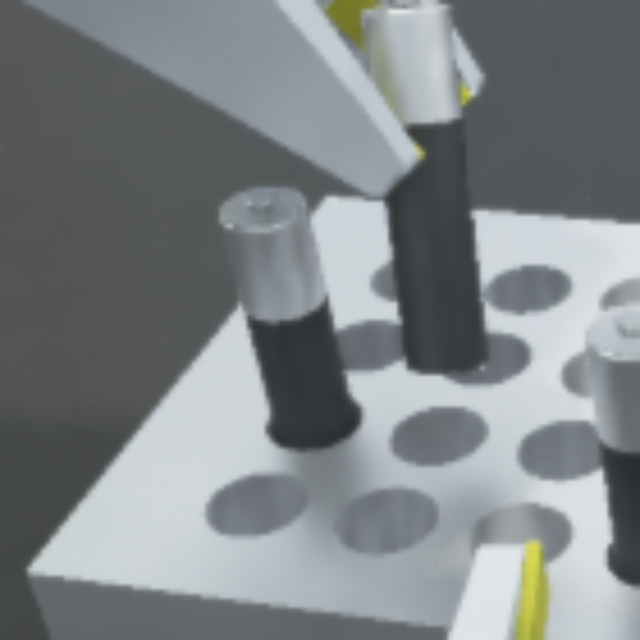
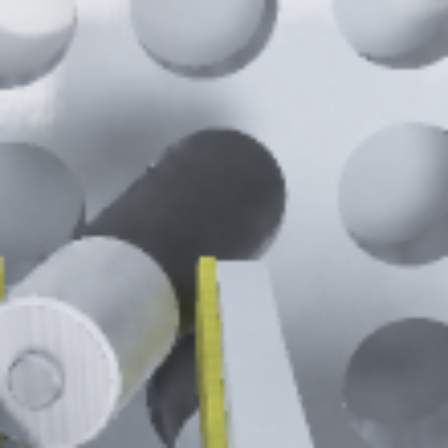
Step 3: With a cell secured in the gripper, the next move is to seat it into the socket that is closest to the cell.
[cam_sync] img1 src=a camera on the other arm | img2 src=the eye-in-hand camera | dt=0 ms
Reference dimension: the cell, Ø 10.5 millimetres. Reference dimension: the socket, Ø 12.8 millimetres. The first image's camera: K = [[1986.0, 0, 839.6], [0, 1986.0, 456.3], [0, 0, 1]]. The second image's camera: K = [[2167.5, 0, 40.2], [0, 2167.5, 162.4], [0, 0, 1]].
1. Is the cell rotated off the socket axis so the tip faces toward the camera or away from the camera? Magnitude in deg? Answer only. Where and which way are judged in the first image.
Toward, 21°

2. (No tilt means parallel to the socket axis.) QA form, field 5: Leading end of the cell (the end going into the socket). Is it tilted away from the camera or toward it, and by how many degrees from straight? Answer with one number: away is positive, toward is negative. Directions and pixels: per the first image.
-21°

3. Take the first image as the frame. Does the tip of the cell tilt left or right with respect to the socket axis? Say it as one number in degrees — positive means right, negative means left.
-4

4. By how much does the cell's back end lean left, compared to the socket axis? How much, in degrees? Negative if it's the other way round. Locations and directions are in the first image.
-4

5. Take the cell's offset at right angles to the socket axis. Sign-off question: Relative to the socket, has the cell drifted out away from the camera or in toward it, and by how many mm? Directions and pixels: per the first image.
In toward the camera, 1.8 mm

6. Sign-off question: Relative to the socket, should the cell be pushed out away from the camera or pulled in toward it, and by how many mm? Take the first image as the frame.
Out away from the camera, 1.8 mm
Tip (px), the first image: (448, 365)
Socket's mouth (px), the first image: (439, 435)
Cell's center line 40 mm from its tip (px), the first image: (409, 41)
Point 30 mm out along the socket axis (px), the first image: (400, 237)
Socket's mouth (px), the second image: (211, 204)
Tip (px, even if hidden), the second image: (224, 188)
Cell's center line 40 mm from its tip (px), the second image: (60, 355)
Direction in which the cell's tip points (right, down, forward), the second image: [0.34, -0.26, 0.90]
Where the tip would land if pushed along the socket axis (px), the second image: (213, 167)
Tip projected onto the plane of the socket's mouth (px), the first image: (461, 439)

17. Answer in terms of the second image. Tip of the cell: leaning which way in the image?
Right

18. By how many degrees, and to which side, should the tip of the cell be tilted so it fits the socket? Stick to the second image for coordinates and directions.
20° to the left

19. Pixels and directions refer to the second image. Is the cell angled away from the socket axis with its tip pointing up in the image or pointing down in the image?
Up

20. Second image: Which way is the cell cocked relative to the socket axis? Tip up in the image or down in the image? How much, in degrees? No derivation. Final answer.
Up, 7°
